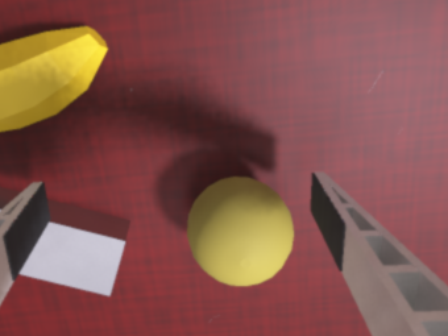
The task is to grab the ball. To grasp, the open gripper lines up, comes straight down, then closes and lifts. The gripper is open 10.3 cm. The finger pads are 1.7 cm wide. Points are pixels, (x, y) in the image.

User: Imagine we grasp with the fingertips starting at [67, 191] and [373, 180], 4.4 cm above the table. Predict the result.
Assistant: The fingers miss it, and close on air.
